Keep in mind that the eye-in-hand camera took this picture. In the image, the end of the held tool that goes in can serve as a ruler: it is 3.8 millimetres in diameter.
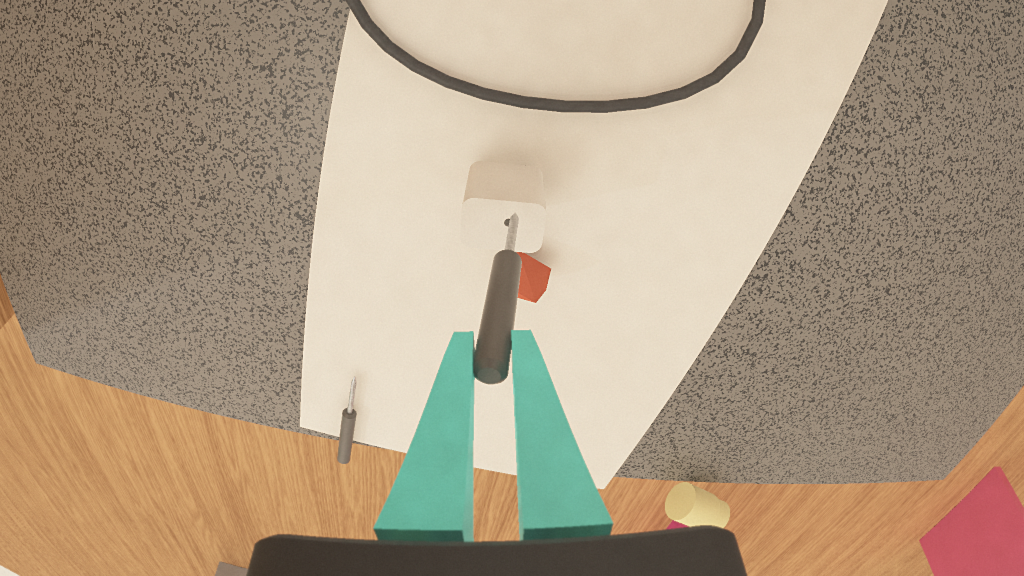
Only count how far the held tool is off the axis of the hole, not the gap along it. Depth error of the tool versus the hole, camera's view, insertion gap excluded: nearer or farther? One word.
nearer
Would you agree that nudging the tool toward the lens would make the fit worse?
Yes
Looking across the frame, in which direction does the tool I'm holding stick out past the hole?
To the right.
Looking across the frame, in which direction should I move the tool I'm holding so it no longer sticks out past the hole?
To the left.
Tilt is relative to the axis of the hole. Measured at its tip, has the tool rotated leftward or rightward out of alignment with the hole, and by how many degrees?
Rightward, 4°
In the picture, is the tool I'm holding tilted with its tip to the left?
No
